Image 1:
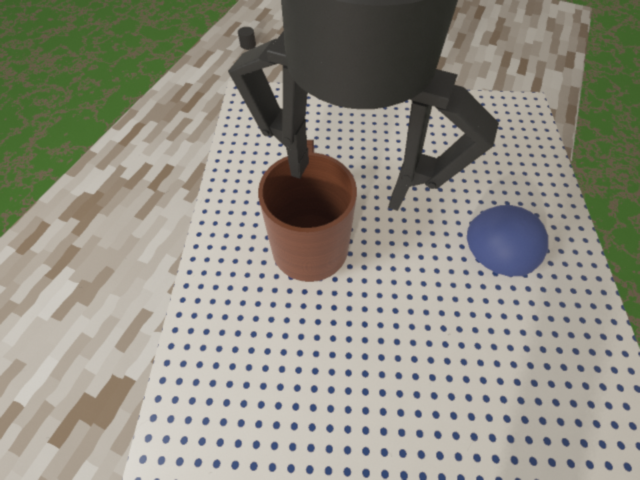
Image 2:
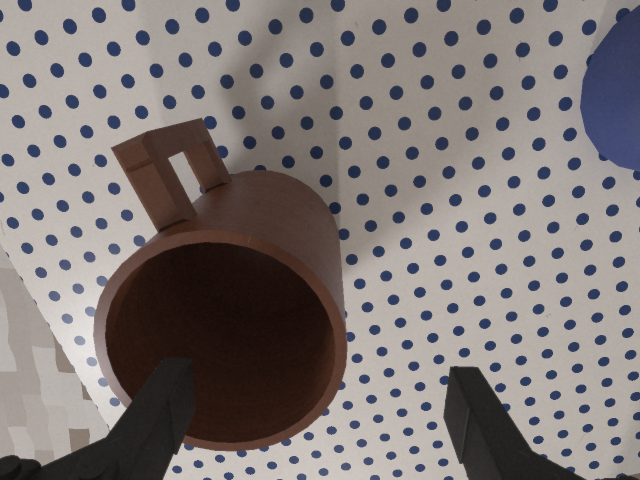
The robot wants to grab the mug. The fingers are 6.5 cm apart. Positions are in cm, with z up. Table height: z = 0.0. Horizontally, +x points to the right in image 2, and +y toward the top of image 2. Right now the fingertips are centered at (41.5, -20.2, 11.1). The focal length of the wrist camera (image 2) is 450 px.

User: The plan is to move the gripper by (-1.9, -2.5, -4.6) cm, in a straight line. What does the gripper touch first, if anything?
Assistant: The mug

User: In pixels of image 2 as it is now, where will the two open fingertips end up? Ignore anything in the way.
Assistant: (183, 361) and (358, 367)

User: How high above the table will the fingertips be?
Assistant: 6.5 cm

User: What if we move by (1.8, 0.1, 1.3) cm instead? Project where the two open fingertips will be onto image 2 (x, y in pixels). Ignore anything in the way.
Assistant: (256, 417) and (541, 426)

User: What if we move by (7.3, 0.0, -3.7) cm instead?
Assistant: (441, 316) and (637, 322)

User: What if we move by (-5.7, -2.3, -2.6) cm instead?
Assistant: (52, 390) and (247, 397)

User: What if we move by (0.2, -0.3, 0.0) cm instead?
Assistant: (203, 395) and (453, 402)
